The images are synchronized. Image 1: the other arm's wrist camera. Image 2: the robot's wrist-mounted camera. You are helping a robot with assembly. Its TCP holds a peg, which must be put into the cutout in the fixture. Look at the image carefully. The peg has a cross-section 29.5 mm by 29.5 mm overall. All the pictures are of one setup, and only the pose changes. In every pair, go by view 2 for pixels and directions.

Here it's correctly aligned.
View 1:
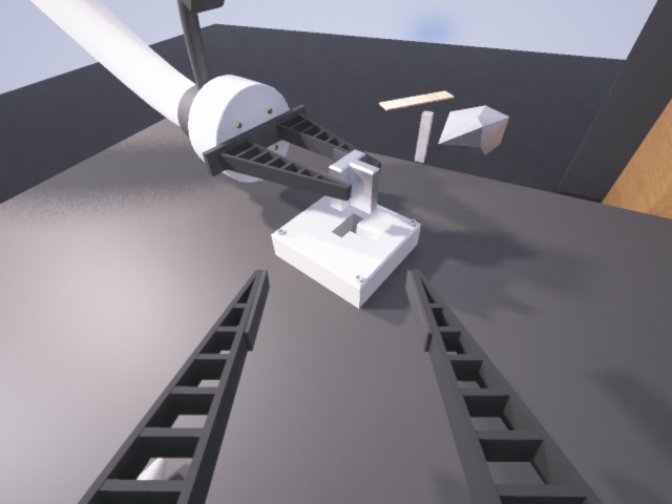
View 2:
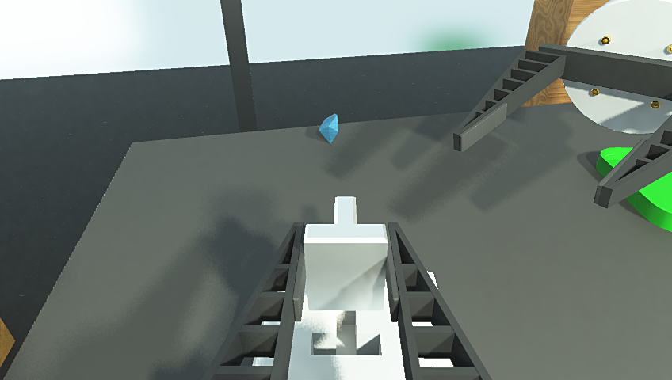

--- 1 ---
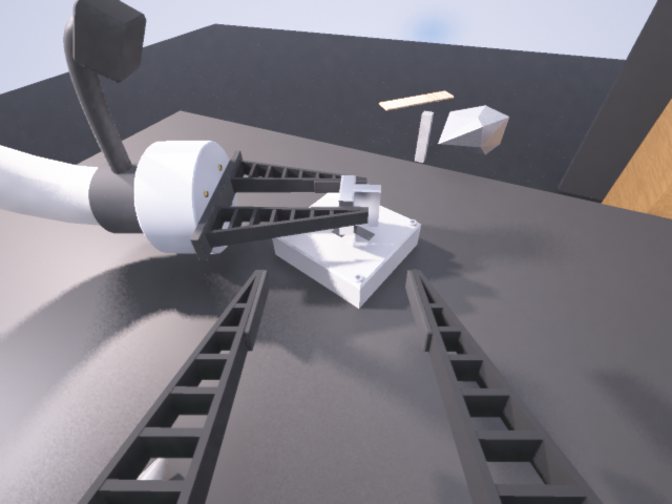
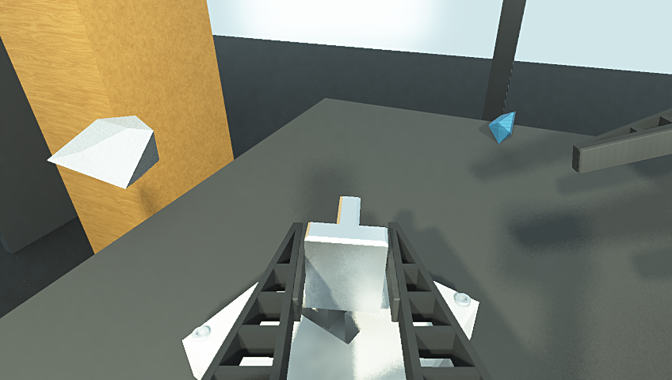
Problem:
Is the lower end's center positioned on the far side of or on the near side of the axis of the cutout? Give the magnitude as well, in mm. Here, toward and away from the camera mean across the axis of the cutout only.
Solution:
Far side, 2.0 mm

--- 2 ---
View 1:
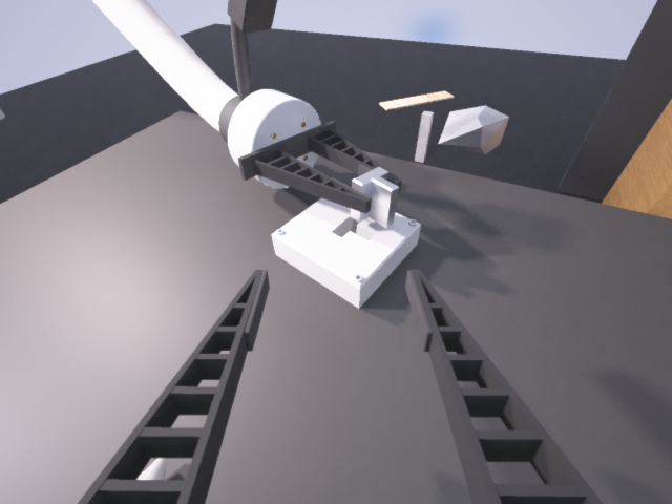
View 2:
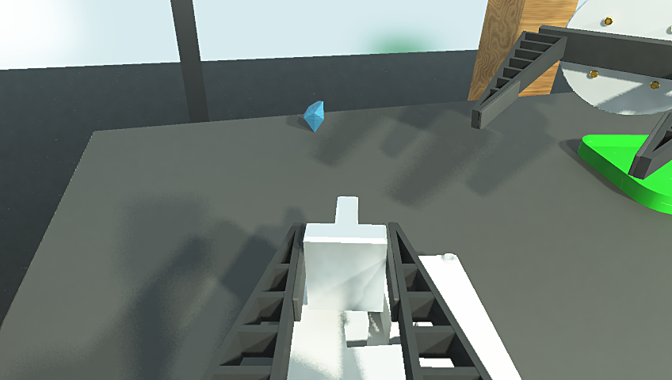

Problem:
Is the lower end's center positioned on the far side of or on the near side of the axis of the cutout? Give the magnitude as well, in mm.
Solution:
Far side, 6.4 mm

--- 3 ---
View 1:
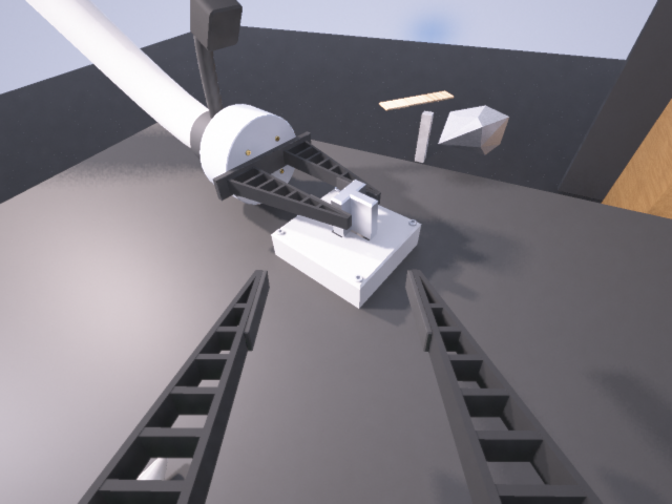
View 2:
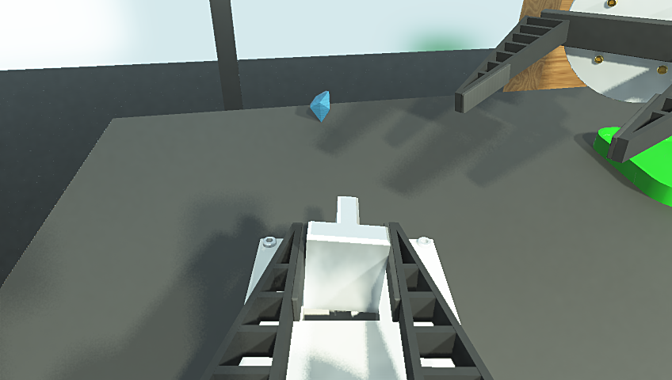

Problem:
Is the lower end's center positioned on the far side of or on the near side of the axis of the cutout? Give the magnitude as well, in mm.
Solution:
Far side, 2.4 mm

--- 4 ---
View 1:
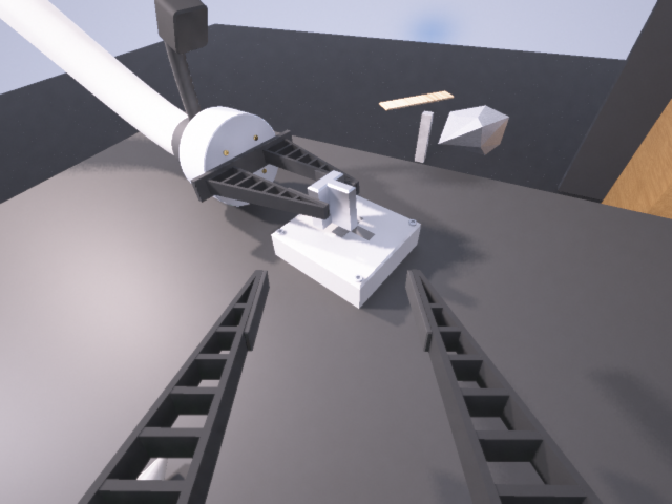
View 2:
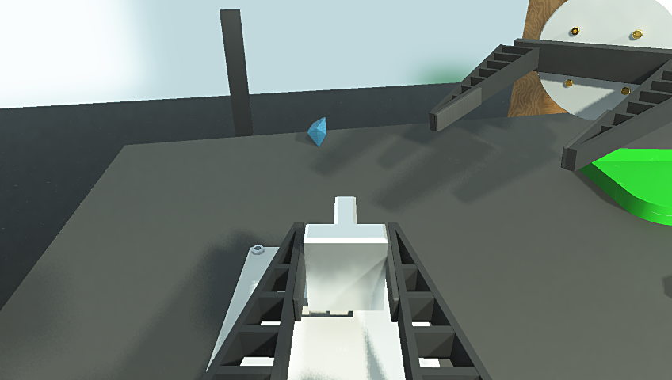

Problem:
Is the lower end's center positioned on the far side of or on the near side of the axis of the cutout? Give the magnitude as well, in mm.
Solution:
Near side, 8.9 mm

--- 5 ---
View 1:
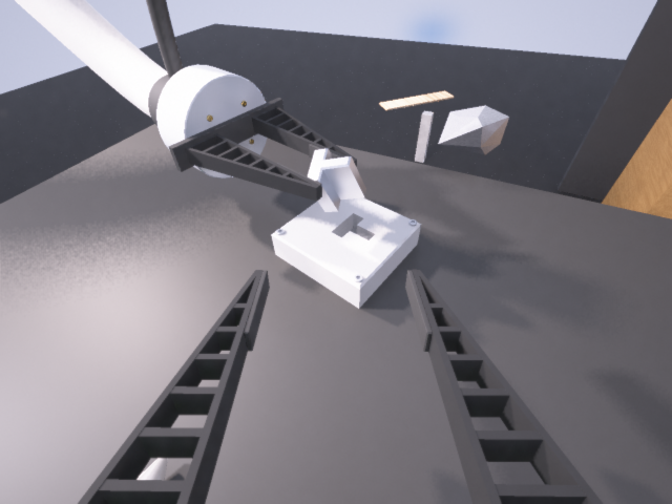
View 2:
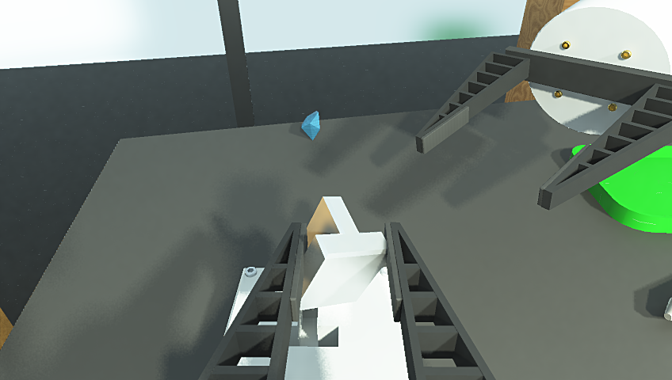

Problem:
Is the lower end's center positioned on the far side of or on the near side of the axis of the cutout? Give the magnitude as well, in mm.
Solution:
Near side, 6.7 mm
